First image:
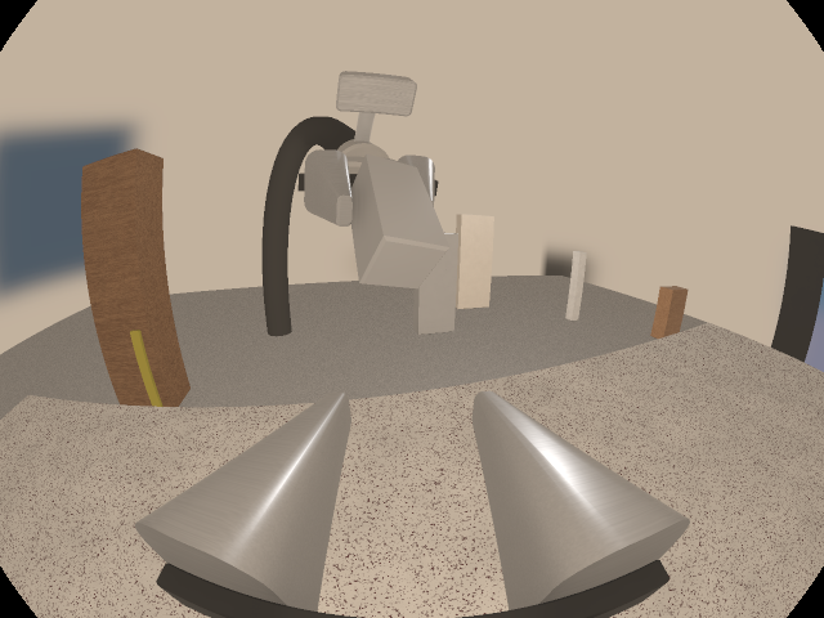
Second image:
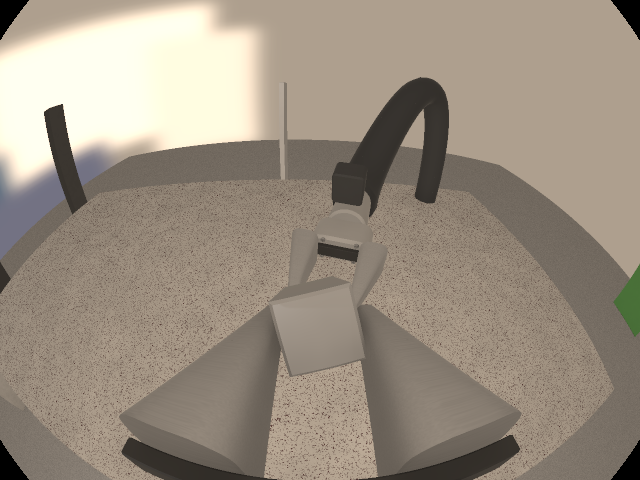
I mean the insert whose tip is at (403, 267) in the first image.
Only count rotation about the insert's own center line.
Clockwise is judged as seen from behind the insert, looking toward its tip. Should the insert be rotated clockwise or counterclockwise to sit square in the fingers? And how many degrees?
Clockwise, 13 degrees
